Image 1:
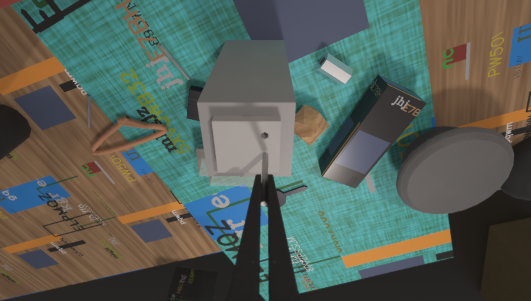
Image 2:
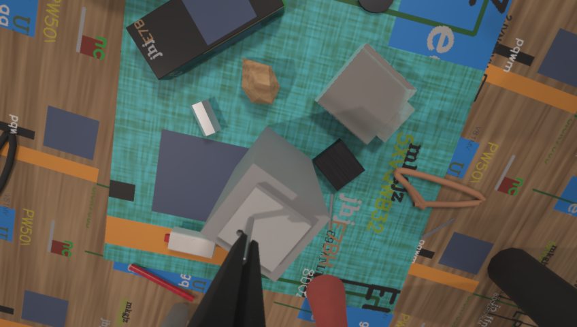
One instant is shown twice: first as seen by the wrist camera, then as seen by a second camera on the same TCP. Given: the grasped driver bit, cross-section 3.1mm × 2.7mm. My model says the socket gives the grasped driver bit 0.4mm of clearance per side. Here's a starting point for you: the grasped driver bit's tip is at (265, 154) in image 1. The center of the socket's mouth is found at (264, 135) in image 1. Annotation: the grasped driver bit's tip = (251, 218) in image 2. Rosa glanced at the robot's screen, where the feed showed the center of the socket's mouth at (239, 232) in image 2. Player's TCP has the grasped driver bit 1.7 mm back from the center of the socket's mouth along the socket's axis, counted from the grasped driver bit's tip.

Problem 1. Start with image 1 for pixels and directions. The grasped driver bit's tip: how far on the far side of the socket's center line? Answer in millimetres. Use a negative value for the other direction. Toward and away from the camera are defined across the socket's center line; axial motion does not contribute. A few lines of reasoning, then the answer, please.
Image 1: leading end at (265, 154), socket at (264, 135)
Image 2: leading end at (251, 218), socket at (239, 232)
Let g be the gap along the axis, d the offset away from image 1's camera, and s the offset to the right in image 1
s ≈ 0.4 mm
In image 1 it looks 9.2 mm out along the axis: 0.52 g + 0.85 d = 9.2
In image 2 it looks -7.3 mm out along the axis: 0.49 g - 0.81 d - 0.32 s = -7.3
Solving: g = 1.6 mm, d = 9.8 mm
Final answer: 9.8
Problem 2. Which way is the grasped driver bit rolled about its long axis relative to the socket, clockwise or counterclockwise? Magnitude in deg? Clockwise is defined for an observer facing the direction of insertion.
Can't tell exactly from this view: probably between 19° clockwise and 19° counterclockwise. I'd look again from closer, or from another side.
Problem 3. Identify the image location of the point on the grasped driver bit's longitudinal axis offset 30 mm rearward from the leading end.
(264, 196)
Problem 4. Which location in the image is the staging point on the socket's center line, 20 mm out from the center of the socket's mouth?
(264, 160)
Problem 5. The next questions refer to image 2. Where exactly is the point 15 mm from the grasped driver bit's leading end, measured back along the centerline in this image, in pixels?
(247, 235)
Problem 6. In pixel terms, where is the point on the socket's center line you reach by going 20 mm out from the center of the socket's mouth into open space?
(233, 256)
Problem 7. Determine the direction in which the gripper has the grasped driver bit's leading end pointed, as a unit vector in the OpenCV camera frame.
[-0.02, -0.27, 0.96]
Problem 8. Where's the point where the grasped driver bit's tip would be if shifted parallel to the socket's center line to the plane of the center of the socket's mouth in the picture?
(251, 217)
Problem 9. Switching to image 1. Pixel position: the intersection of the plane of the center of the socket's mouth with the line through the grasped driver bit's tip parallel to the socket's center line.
(265, 152)
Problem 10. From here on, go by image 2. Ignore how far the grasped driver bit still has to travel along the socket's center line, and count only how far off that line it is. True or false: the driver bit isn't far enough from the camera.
True
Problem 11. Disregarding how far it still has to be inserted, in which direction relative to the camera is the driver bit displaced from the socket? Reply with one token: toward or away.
toward
